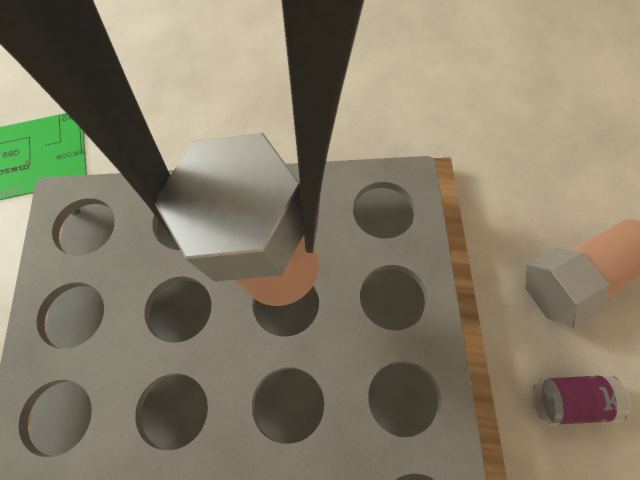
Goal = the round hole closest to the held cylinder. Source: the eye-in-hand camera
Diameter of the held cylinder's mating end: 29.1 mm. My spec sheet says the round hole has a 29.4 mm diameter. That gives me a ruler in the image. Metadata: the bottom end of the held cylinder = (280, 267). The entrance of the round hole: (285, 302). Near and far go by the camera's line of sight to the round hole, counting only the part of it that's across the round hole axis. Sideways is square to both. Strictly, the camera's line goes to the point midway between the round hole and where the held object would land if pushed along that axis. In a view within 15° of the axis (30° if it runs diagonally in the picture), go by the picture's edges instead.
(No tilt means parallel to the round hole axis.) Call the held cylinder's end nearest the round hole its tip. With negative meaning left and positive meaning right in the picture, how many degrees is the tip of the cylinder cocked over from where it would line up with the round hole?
6°

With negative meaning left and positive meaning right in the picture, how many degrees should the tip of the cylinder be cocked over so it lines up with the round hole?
-6°

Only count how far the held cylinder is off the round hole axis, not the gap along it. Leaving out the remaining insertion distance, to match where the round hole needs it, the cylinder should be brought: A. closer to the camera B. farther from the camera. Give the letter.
A
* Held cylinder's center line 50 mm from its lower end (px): (238, 210)
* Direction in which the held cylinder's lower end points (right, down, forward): [0.14, 0.35, 0.92]
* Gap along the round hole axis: 38 mm
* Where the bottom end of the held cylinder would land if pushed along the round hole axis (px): (289, 294)
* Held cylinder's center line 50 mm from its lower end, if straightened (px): (260, 208)
